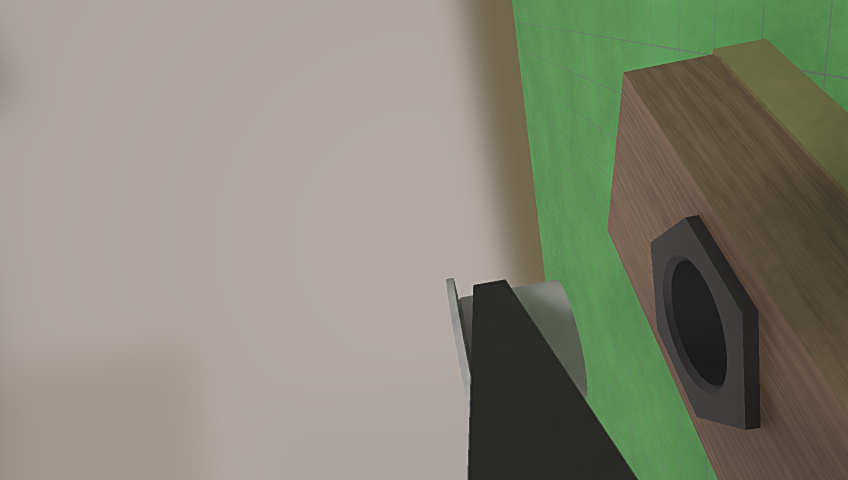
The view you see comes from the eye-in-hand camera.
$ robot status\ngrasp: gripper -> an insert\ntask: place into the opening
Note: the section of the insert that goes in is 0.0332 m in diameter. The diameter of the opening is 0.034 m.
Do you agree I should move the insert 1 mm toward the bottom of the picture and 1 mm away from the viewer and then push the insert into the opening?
Yes. It's already straight, so go ahead.
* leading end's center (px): (568, 338)
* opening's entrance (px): (691, 322)
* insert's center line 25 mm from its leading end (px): (479, 355)
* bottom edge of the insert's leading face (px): (583, 400)
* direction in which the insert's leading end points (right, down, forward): [0.98, -0.19, -0.06]
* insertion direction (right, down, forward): [0.98, -0.18, -0.07]
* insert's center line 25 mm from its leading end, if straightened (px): (479, 353)
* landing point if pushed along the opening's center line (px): (690, 318)
